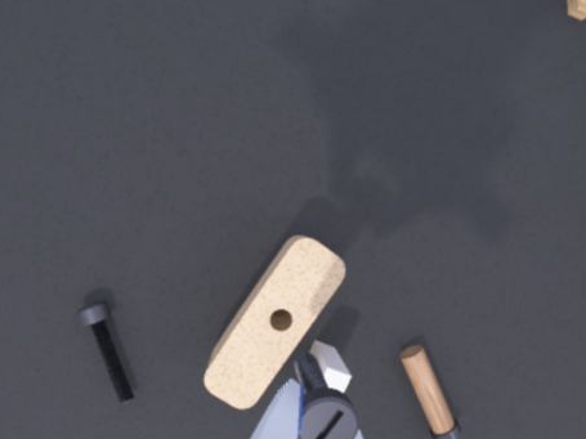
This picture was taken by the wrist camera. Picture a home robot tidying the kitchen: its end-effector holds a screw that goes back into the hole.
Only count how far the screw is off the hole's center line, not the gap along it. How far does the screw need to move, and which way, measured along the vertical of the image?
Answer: 13 mm toward the top

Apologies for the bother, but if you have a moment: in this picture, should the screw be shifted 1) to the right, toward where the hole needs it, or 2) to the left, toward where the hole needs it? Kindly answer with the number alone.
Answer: 2
